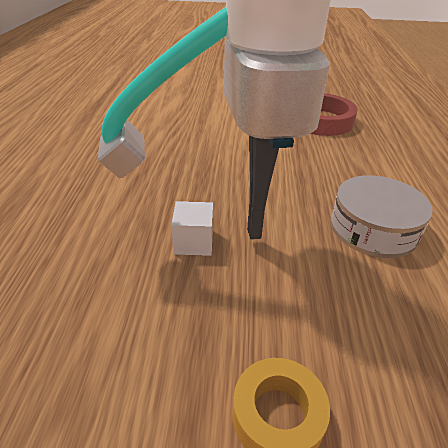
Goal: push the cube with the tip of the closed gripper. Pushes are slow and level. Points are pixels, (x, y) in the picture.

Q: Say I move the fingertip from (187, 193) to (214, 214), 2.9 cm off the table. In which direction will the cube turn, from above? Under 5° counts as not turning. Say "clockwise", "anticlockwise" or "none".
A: clockwise
